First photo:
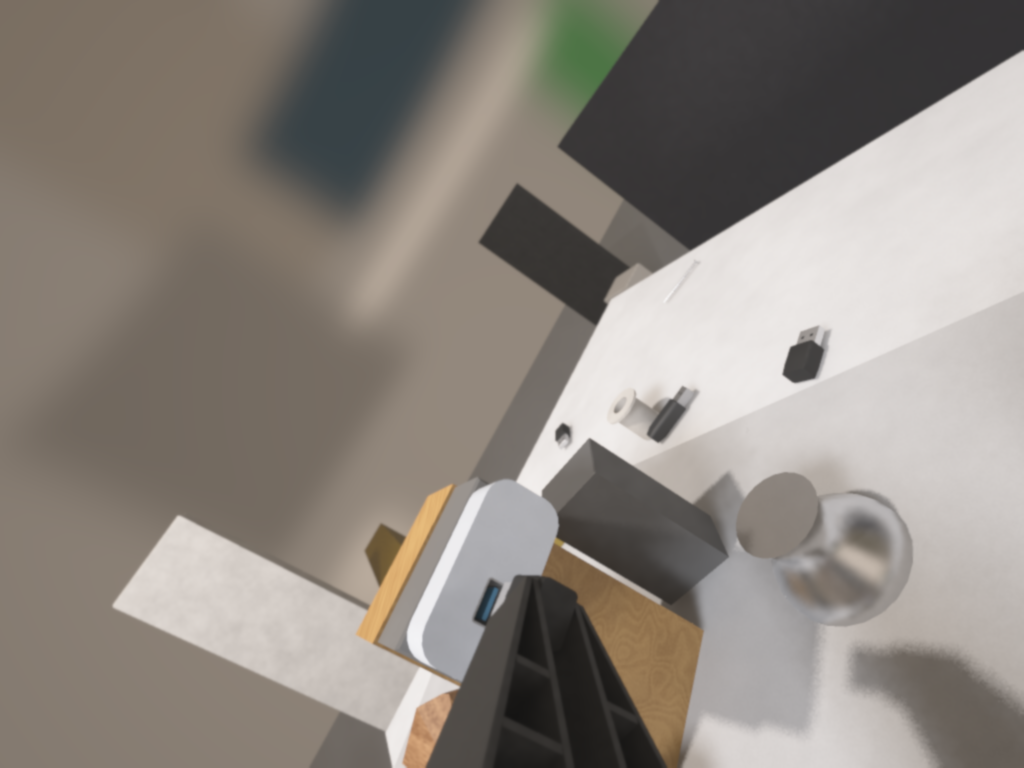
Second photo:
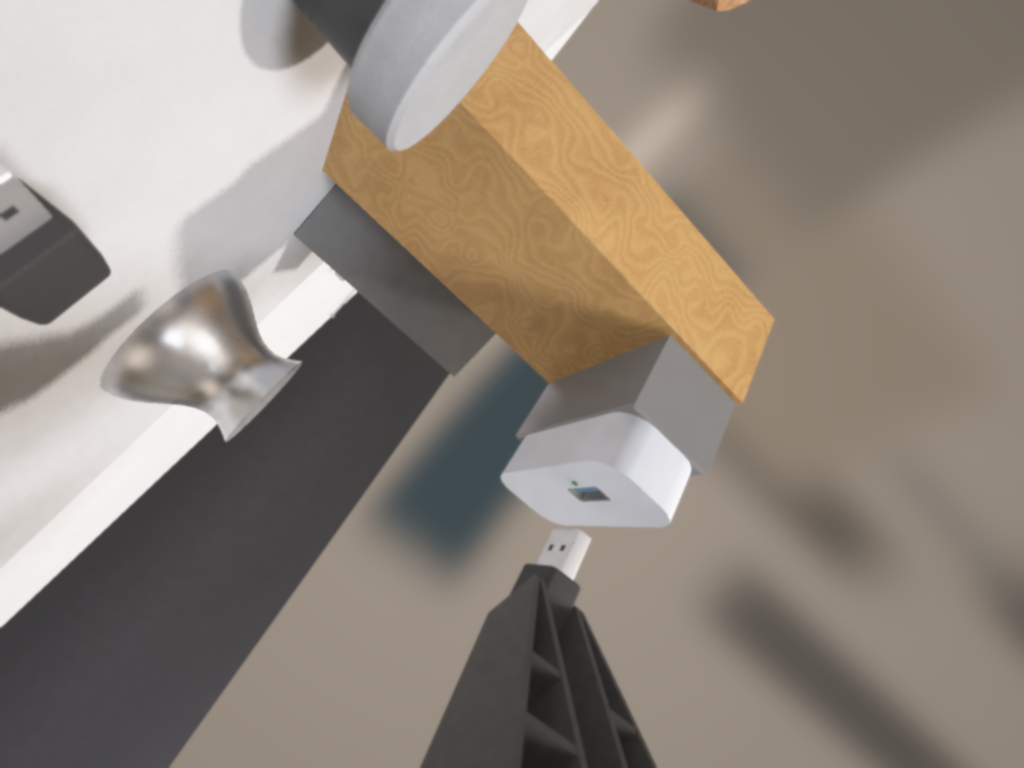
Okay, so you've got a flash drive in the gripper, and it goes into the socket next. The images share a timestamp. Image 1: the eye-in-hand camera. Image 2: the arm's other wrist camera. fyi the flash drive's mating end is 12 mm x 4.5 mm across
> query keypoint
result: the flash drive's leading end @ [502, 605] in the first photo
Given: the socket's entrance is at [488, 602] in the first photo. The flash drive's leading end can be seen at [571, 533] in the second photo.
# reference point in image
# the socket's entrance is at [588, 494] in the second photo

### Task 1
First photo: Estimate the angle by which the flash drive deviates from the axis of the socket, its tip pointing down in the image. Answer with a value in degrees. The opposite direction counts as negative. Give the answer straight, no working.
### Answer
-1
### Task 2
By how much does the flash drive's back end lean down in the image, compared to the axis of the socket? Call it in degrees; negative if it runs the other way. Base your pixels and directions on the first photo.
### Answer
+1
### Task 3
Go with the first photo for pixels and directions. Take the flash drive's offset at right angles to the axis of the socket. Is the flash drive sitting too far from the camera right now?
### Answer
No
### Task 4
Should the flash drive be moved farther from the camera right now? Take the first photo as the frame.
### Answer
Yes
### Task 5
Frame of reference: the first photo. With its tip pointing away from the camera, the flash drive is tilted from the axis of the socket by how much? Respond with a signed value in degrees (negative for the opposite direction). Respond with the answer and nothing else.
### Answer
+2
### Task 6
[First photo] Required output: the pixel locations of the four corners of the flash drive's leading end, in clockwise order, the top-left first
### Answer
[504, 581], [517, 588], [500, 630], [487, 623]
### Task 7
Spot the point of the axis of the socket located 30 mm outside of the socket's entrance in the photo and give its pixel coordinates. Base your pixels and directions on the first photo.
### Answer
[534, 606]
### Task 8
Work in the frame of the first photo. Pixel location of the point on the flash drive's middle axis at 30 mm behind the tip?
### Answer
[551, 613]
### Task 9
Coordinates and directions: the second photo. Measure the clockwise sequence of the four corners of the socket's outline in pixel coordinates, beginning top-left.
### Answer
[568, 490], [596, 487], [609, 499], [581, 500]
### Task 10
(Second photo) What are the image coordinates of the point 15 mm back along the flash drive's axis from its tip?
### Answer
[547, 585]
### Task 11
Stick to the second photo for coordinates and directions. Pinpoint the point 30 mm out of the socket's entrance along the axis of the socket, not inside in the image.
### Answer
[537, 593]
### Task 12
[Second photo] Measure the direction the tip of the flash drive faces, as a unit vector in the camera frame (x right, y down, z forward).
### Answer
[0.47, -0.73, 0.50]
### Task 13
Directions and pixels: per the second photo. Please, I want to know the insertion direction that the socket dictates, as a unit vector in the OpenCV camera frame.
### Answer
[0.50, -0.72, 0.48]
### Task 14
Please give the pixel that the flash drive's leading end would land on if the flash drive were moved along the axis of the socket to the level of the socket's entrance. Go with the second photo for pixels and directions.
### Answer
[591, 495]
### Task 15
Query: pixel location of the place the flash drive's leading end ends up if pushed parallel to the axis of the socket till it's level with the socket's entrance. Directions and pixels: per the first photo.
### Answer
[486, 603]
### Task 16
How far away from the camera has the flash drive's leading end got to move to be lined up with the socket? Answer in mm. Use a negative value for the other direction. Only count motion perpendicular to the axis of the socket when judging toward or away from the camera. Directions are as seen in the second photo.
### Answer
+0.3
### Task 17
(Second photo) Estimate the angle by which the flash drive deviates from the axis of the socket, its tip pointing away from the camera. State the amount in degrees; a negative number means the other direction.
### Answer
+1
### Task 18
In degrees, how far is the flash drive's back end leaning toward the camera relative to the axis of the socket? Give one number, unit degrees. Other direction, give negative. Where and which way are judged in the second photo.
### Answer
+1
